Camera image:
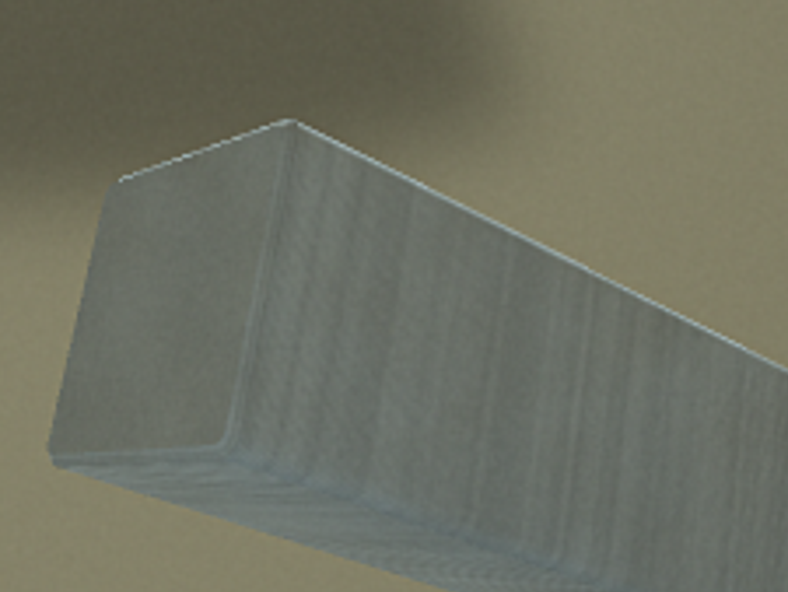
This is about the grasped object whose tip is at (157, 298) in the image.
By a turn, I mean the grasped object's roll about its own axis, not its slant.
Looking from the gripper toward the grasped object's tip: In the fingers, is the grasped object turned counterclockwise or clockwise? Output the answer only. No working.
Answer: counterclockwise
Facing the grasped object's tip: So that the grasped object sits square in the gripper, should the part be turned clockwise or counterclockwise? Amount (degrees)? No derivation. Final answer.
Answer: counterclockwise, 16°
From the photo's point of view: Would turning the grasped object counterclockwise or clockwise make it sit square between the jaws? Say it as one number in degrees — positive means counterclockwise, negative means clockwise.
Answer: 16
